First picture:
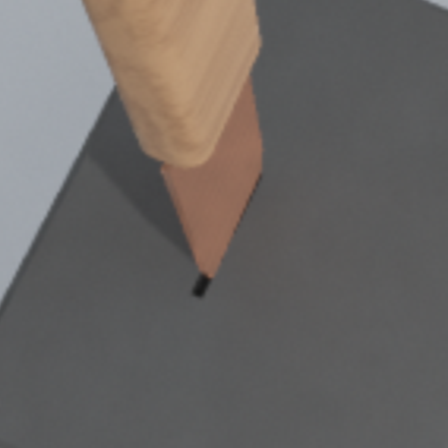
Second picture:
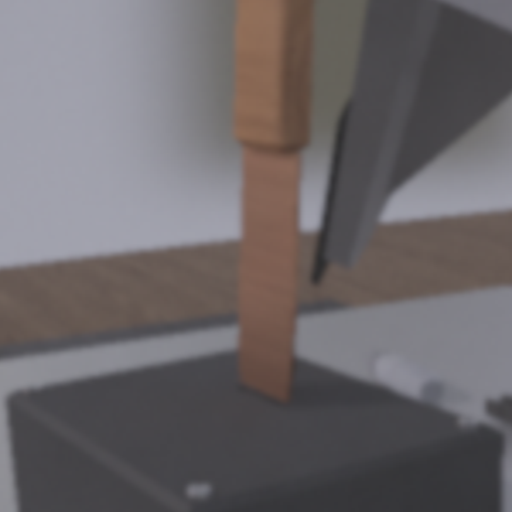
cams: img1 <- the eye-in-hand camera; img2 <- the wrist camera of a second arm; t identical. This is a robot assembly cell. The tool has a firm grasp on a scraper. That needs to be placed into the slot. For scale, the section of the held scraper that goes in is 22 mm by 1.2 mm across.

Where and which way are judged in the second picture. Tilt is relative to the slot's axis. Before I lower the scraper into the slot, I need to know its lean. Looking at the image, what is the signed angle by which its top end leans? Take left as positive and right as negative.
-4°

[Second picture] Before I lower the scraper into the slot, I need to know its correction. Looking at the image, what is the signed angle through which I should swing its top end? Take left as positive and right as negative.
4°

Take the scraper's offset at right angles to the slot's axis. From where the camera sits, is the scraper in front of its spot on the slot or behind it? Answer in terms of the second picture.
in front

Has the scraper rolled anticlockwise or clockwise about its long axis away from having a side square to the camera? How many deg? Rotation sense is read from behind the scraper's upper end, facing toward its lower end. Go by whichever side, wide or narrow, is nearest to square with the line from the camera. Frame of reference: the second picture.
anticlockwise, 34 deg

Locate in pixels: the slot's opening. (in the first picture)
(227, 233)

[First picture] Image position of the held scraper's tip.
(235, 223)

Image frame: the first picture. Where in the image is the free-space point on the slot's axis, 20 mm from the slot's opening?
(221, 203)

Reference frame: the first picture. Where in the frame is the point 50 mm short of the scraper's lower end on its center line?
(206, 111)

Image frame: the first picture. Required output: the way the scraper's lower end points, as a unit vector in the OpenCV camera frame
[-0.01, 0.31, 0.95]

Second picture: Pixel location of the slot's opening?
(263, 397)

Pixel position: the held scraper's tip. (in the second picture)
(264, 391)

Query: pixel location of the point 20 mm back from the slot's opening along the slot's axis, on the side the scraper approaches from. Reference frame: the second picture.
(260, 313)

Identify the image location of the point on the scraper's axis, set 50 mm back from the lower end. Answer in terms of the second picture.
(270, 176)

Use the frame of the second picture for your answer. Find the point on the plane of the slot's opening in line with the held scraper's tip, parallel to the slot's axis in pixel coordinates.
(264, 399)

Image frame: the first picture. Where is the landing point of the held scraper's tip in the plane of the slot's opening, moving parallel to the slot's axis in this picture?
(236, 226)
